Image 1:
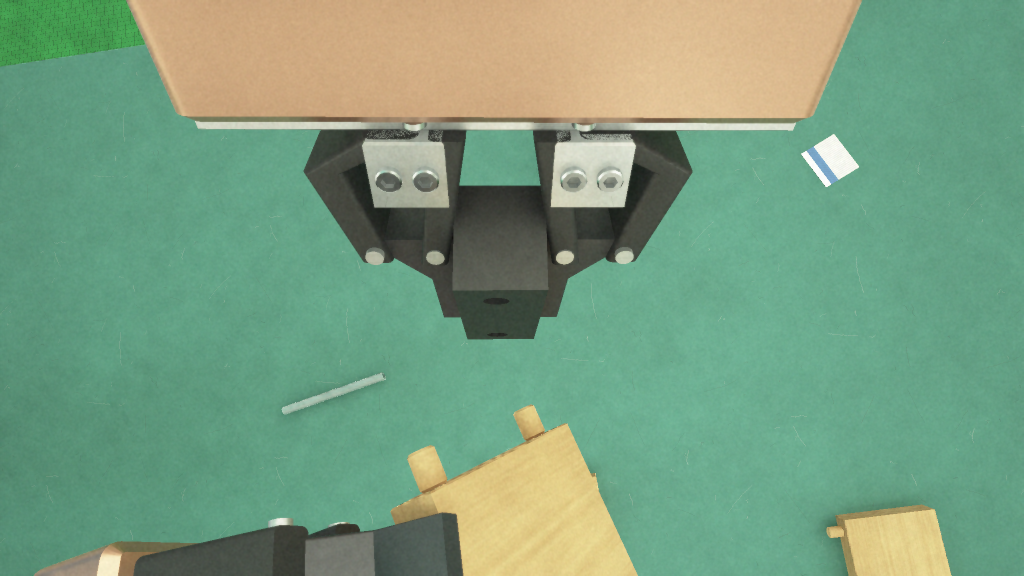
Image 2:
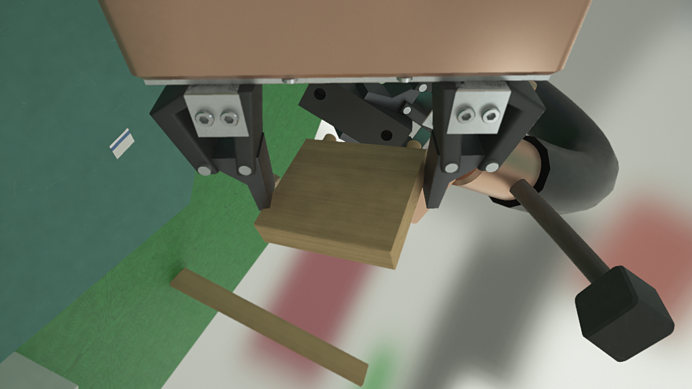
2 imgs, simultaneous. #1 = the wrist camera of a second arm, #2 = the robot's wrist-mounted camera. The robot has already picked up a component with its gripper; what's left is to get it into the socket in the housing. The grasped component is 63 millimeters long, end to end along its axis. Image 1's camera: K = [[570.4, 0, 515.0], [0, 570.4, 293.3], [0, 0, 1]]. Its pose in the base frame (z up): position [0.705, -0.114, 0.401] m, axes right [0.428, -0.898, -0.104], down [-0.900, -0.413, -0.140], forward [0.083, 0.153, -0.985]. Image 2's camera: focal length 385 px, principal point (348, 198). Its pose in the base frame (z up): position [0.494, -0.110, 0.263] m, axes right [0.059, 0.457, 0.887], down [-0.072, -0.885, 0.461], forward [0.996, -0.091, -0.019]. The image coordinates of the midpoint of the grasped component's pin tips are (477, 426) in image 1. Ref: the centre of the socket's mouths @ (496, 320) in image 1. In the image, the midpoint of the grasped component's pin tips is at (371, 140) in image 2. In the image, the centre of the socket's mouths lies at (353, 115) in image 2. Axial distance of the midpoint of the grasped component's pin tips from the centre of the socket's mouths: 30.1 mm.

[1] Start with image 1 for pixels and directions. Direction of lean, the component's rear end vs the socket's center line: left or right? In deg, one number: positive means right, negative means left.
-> 24
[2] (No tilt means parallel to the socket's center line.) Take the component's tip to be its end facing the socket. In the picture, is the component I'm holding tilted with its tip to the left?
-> Yes
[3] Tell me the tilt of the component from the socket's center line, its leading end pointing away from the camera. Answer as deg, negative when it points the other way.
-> 0
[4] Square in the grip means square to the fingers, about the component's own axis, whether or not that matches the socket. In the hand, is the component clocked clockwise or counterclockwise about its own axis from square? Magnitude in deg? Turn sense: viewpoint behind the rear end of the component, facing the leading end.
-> 13 deg counterclockwise
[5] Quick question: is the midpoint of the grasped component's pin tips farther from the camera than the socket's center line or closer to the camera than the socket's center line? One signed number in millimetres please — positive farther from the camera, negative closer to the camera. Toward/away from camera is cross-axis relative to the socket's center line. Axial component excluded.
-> -11.8
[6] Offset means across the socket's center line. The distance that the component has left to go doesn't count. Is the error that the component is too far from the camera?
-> No
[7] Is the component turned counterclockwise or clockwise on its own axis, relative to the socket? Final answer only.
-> Counterclockwise
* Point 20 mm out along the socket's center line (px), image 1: (497, 390)
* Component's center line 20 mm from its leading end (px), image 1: (510, 503)
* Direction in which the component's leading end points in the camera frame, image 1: [-0.41, -0.88, 0.22]
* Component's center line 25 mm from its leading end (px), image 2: (353, 177)
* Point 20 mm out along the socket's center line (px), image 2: (348, 128)
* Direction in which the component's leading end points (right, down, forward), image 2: [0.35, -0.75, 0.56]
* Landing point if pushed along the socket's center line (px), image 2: (376, 119)
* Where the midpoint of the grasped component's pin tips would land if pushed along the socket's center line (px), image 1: (478, 310)
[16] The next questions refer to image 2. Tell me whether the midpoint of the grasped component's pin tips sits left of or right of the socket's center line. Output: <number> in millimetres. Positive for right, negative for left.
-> 12.7
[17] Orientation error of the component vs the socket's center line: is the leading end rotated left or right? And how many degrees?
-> 6 deg right
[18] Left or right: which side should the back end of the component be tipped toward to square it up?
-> Right
